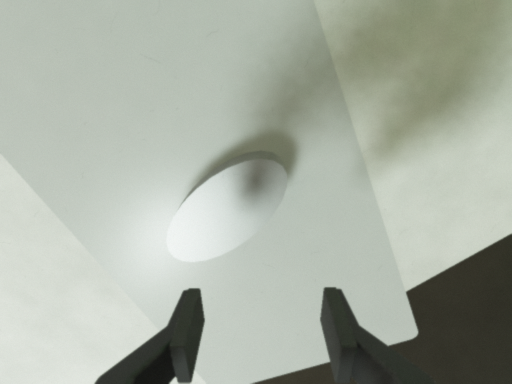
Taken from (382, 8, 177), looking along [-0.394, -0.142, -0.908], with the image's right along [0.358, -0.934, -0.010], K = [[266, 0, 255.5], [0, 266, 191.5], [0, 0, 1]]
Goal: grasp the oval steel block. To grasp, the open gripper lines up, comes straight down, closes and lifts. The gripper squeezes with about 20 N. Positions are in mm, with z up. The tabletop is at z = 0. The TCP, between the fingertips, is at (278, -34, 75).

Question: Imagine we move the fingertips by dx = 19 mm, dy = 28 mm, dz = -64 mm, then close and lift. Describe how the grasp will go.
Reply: A finger hits the oval steel block on the way in.

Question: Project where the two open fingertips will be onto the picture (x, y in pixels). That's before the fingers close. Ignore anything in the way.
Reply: (189, 202) and (278, 201)

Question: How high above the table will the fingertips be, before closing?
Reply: 11 mm

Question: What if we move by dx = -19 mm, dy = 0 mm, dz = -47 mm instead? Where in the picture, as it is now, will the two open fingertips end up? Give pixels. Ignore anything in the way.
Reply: (208, 269) and (295, 269)

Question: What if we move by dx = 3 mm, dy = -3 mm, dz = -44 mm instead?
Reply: (220, 249) and (313, 248)

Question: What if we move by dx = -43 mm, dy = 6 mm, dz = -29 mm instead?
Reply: (185, 311) and (276, 310)

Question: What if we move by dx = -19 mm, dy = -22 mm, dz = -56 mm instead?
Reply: (237, 270) and (320, 270)
